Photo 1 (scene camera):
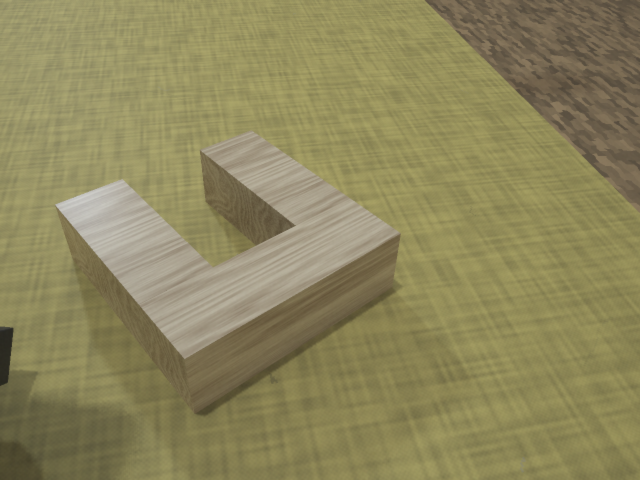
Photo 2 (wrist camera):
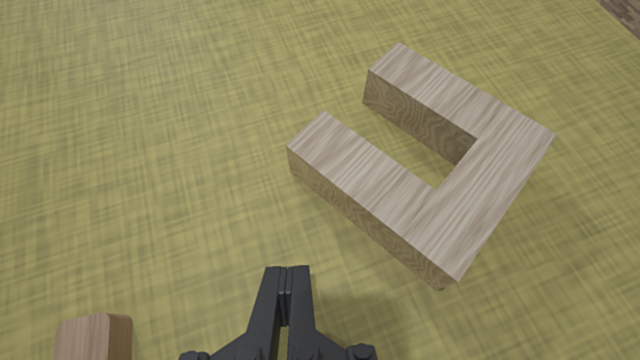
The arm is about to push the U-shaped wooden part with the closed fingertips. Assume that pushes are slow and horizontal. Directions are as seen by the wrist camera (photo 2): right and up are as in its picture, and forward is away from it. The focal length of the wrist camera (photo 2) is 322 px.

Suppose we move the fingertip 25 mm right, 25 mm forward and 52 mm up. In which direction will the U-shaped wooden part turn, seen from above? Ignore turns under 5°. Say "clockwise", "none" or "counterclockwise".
clockwise

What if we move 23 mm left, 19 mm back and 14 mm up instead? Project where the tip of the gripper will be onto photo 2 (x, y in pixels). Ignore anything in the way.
[213, 258]
